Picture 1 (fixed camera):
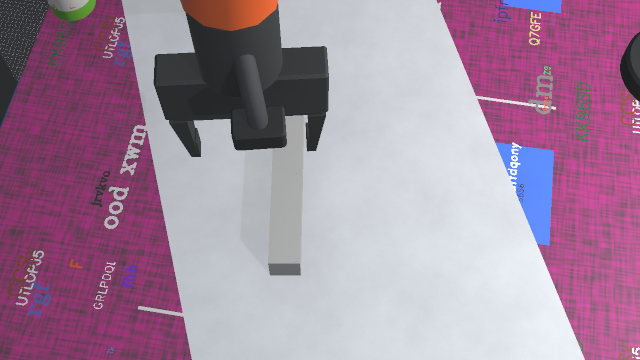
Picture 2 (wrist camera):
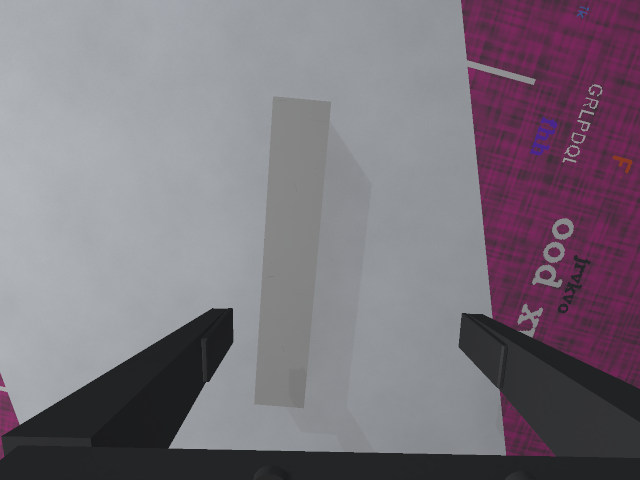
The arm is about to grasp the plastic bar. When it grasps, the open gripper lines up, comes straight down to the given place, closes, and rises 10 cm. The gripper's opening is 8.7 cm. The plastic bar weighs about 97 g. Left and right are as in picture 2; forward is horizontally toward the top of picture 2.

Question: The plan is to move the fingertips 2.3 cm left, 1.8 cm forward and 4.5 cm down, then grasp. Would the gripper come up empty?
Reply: No.
